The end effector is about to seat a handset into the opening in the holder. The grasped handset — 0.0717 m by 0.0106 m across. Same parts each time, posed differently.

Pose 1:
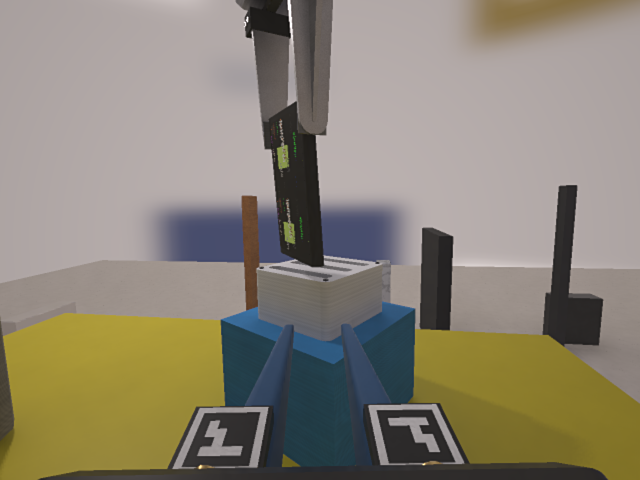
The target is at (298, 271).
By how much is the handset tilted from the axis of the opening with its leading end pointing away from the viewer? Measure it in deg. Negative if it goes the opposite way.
3
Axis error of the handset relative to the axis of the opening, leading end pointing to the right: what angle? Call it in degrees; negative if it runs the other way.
3
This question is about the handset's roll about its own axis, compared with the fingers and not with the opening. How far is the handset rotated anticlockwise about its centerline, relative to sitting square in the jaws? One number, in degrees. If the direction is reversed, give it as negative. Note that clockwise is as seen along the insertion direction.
0
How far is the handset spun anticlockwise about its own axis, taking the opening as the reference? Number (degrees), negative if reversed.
-23
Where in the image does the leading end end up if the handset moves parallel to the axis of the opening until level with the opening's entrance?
(300, 276)

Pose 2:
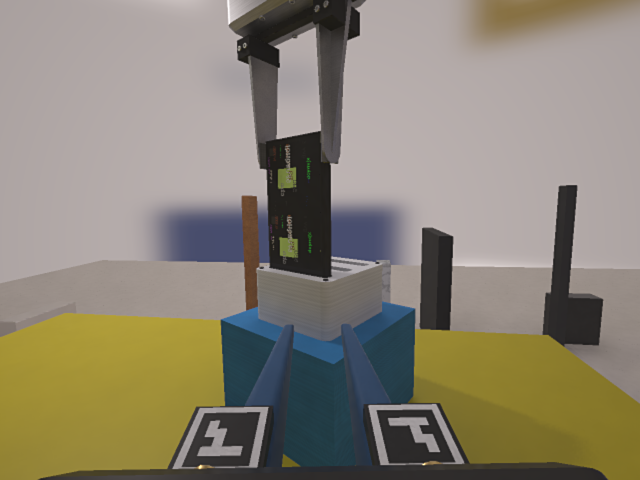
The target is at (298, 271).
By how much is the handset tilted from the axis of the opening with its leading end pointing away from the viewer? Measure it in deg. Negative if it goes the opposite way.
0
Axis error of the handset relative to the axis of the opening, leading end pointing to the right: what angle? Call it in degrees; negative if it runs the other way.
0
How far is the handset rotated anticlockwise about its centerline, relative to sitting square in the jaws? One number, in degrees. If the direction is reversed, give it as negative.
0
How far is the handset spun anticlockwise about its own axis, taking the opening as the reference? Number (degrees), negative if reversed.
0
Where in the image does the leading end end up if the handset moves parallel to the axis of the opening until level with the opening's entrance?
(298, 271)

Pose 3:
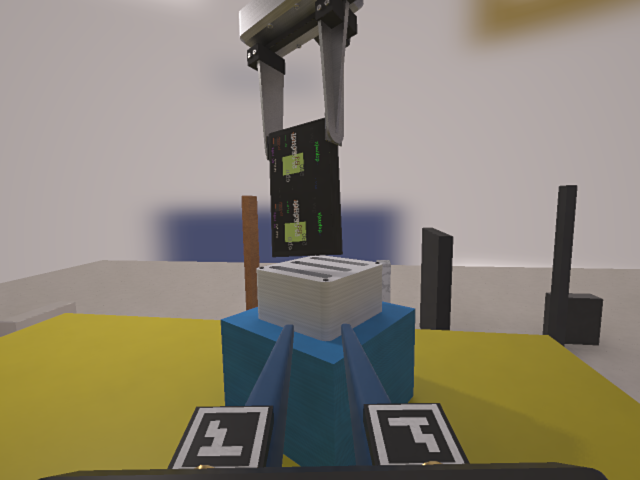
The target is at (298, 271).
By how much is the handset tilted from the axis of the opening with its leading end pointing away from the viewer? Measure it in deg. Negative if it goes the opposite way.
-10
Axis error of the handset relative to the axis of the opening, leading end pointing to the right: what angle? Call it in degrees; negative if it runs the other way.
1
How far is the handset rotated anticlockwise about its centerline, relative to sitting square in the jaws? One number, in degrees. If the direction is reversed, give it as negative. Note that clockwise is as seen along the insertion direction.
10
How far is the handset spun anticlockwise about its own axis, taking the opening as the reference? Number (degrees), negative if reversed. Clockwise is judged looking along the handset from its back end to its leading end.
10
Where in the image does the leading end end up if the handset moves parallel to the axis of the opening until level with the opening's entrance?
(305, 272)

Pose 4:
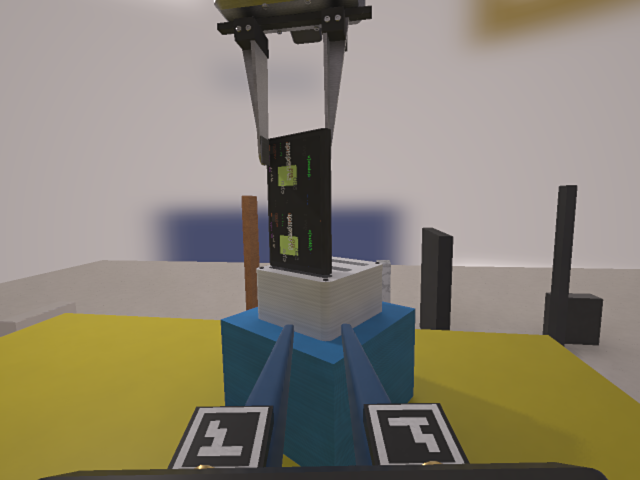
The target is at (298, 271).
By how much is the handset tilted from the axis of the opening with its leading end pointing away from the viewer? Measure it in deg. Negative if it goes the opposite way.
0
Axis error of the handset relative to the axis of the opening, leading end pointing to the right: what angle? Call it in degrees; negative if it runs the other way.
0
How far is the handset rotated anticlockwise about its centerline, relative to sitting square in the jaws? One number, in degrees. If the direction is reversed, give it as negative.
-30
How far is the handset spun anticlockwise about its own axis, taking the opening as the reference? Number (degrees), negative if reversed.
0
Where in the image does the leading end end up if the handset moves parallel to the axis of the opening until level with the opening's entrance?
(298, 271)

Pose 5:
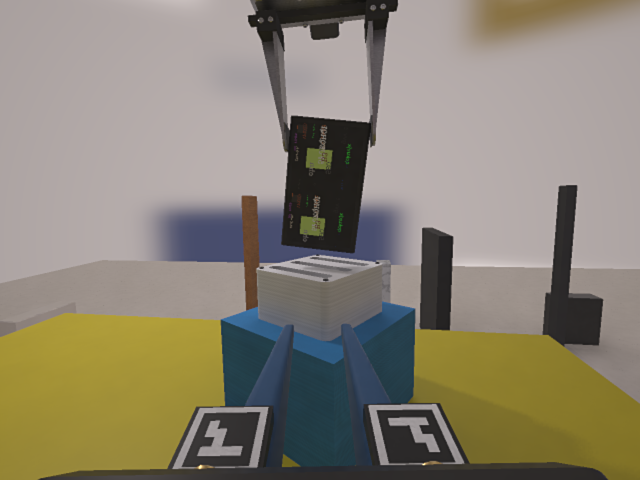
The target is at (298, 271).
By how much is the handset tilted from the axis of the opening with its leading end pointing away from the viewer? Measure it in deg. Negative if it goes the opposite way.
6
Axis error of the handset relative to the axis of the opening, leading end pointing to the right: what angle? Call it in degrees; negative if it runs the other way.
-6
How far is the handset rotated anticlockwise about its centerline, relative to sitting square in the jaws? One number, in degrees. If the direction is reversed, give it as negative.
-1
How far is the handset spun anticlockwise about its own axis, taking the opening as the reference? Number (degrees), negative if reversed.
35
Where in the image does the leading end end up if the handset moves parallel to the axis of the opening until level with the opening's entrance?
(318, 266)
